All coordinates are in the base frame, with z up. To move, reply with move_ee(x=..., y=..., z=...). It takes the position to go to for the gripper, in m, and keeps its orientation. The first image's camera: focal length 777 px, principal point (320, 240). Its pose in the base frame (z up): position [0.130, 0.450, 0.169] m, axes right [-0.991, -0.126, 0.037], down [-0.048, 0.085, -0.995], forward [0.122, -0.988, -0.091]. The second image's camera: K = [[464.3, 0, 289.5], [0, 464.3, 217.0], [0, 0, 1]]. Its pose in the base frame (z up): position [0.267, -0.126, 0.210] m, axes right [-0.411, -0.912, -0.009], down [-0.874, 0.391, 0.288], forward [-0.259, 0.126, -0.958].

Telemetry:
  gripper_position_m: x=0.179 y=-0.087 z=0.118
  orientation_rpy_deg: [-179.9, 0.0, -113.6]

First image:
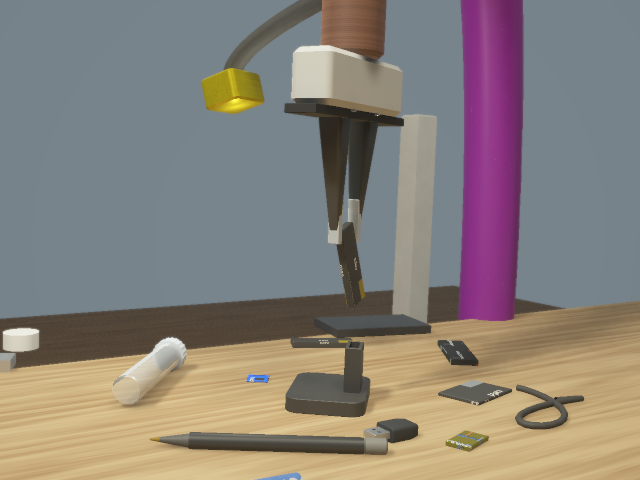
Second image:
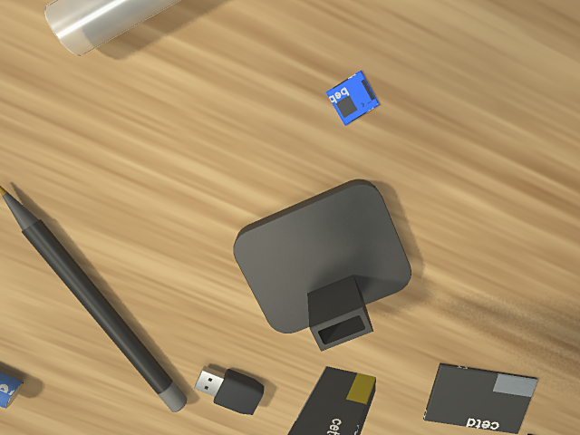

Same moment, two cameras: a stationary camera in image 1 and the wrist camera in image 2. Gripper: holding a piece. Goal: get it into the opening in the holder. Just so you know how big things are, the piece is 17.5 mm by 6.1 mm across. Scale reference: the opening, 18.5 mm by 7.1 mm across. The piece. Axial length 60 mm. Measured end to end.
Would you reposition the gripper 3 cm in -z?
move_ee(x=0.179, y=-0.087, z=0.088)
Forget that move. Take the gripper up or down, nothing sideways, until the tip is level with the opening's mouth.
move_ee(x=0.179, y=-0.087, z=0.086)
